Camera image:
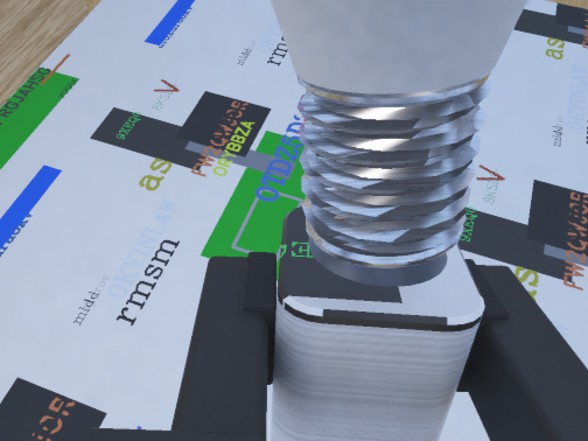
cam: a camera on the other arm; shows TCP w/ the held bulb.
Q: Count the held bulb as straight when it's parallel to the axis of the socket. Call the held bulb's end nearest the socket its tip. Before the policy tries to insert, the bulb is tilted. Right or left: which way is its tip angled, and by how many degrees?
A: Right, 5 degrees

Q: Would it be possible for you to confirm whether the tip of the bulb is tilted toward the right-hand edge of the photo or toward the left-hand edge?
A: It is tilted toward the right-hand edge.

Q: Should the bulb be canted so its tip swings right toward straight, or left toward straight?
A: Left

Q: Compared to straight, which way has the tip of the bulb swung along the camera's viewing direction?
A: Away from the camera

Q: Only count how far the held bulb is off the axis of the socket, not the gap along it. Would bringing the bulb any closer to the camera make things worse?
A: Yes

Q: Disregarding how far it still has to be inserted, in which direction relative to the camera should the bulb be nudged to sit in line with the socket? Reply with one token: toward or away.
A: away
